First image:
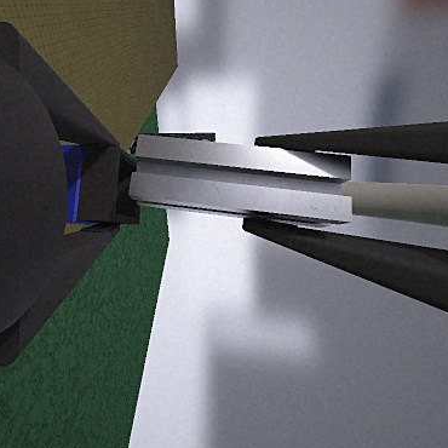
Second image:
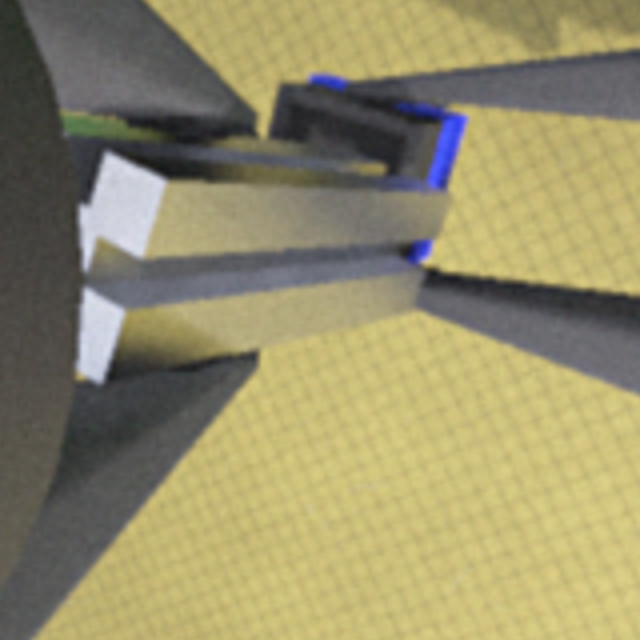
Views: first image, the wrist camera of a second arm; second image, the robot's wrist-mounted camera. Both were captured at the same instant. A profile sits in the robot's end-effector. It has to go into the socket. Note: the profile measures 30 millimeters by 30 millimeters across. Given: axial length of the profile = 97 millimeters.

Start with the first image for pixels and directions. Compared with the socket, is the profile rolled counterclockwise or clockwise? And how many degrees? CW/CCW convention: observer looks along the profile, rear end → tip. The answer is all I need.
3 degrees clockwise

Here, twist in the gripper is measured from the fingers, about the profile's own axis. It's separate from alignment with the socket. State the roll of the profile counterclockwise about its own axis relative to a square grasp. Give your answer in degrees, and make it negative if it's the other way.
-23

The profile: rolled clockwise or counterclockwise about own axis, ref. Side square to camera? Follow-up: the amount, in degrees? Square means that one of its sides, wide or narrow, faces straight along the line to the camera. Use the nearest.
15 degrees clockwise

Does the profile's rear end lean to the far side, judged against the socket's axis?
Yes

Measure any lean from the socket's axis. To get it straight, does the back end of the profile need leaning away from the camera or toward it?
Toward the camera

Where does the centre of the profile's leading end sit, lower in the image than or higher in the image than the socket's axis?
Higher

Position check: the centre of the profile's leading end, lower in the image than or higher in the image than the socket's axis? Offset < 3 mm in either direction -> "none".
Higher

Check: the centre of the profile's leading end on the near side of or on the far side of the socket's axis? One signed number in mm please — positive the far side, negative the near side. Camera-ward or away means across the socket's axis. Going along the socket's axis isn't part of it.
-18.2

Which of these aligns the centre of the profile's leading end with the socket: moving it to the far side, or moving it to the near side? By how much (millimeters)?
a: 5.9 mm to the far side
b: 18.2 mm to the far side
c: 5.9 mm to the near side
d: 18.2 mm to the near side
b

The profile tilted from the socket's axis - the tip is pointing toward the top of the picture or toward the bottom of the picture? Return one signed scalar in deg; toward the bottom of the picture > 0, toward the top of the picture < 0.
-7
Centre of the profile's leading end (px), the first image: (138, 172)
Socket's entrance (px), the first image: (130, 189)
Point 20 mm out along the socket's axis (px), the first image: (162, 189)
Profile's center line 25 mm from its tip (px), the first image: (186, 177)
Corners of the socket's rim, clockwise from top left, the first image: (121, 156), (140, 169), (137, 217), (117, 213)
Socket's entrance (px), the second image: (330, 178)
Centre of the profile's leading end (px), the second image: (379, 230)
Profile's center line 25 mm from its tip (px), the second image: (324, 232)
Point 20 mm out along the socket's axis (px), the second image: (297, 187)
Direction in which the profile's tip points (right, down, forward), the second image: [0.41, 0.01, 0.91]
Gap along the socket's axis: 12.2 mm
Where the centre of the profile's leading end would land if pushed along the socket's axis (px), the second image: (395, 222)
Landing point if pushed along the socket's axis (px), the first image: (117, 172)

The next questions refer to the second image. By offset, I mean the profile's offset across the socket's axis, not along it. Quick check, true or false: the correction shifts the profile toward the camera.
False
